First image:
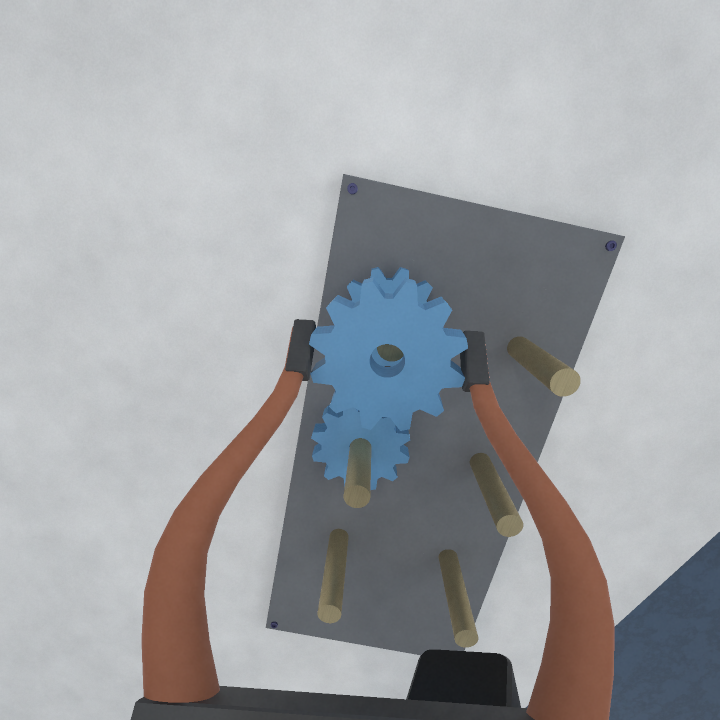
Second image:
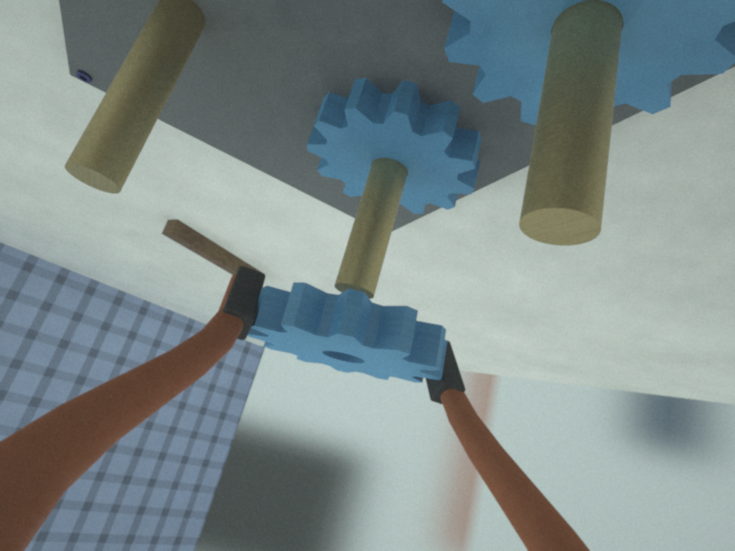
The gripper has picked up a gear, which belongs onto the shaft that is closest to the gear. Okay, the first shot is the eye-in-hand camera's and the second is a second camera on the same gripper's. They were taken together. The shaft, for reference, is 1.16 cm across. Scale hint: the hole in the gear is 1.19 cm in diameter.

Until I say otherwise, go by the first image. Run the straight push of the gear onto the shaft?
Not yet. Swing the gear's rear end 2° right, pivoting on its leading end. Move the gear 2 mm right and 1 mm away from the camera. Then slide it straight on.
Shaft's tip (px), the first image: (392, 347)
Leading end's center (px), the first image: (387, 351)
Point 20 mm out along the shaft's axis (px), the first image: (394, 362)
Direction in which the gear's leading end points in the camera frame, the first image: [0.06, -0.33, 0.94]
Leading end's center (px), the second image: (352, 320)
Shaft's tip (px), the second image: (354, 291)
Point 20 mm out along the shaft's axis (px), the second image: (334, 360)
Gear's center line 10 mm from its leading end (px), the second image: (344, 355)
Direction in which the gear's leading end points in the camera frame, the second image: [0.21, -0.91, 0.35]
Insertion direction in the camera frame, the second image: [0.26, -0.91, 0.33]
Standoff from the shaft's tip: 8 mm
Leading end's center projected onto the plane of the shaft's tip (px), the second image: (359, 293)
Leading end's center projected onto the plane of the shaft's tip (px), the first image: (387, 345)

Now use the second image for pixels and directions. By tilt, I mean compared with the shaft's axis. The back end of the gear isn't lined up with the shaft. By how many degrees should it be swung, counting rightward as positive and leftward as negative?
-3°

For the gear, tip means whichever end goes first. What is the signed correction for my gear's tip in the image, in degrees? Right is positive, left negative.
3°
